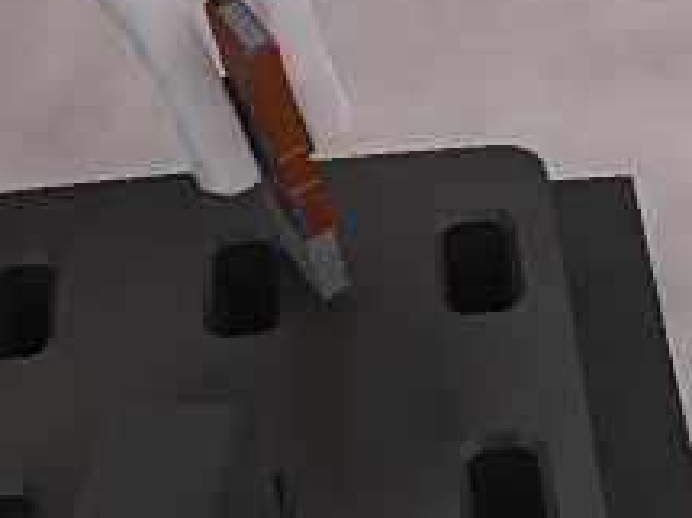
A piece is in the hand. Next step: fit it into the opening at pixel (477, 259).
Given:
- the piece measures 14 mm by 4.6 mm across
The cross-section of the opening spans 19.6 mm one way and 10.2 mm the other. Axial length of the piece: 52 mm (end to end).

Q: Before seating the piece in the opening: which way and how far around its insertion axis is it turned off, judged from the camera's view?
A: counterclockwise 26°
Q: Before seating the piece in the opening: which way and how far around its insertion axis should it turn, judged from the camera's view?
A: clockwise 26°
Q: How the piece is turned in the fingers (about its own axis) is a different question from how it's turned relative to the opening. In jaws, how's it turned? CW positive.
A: +8°
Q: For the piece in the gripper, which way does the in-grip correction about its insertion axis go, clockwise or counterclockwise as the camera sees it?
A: counterclockwise
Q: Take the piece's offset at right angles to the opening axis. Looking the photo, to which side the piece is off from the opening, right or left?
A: Left
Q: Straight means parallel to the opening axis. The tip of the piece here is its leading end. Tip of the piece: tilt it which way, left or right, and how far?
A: 6° to the left
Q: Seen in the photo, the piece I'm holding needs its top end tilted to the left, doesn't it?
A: No
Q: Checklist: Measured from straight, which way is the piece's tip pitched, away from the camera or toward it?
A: The tip is pitched 4° away from the camera.
